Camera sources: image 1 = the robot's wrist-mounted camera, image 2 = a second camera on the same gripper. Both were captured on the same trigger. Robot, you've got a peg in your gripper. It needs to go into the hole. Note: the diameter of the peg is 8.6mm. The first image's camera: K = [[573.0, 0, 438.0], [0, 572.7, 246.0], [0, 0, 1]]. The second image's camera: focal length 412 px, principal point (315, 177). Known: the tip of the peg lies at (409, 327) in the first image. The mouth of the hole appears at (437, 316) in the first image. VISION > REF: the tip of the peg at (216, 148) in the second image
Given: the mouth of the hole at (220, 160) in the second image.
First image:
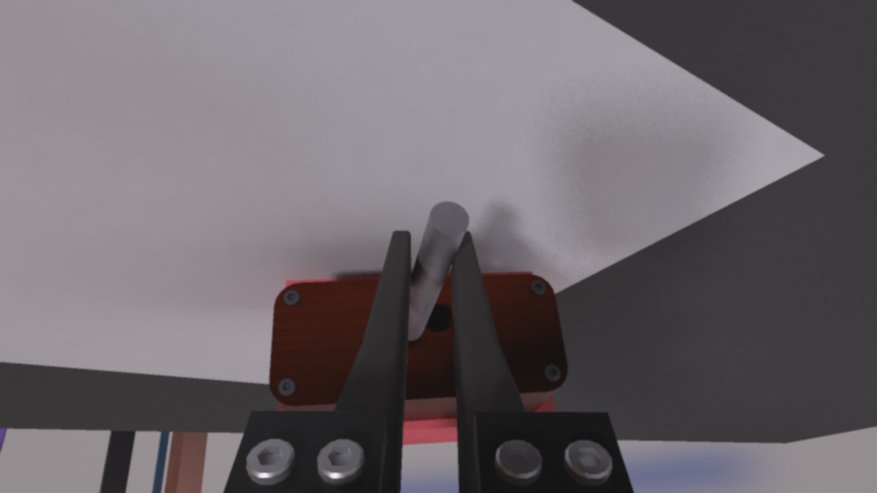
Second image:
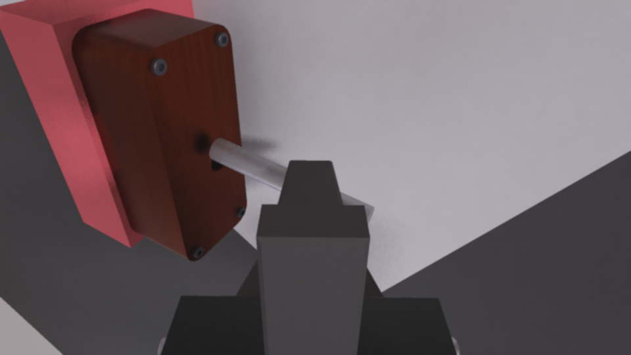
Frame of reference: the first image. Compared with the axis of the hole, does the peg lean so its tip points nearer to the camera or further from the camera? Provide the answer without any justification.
Nearer

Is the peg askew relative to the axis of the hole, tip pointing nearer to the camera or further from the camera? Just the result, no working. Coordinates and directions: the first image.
Nearer

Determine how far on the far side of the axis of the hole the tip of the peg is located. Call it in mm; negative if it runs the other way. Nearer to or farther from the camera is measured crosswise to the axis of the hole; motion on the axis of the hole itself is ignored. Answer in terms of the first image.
-6.0

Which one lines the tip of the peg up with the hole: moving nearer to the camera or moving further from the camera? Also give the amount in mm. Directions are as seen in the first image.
Further, 6.0 mm

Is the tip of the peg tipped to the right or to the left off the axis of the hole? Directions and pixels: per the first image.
Left

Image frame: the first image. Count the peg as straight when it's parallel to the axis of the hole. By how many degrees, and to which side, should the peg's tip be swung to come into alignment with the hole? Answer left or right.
6 degrees, right

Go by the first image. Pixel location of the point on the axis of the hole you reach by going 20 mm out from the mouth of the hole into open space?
(442, 291)

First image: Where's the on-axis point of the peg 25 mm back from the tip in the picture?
(422, 291)

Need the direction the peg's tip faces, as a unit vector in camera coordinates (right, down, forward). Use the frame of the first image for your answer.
[-0.18, 0.50, 0.85]

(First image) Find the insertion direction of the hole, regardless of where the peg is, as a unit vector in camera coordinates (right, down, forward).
[-0.07, 0.47, 0.88]

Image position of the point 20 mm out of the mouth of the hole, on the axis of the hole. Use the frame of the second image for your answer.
(261, 176)

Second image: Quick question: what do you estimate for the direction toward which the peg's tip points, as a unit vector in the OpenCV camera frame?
[-0.88, -0.39, 0.28]

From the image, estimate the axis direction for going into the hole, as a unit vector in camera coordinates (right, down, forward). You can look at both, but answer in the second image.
[-0.87, -0.32, 0.38]

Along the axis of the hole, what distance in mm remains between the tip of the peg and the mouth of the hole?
3.5 mm

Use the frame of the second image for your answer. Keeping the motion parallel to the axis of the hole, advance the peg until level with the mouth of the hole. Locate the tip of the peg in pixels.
(209, 146)

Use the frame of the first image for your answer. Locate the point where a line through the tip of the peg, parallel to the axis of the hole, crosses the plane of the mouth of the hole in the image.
(409, 331)

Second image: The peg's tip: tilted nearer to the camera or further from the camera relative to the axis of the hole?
Nearer
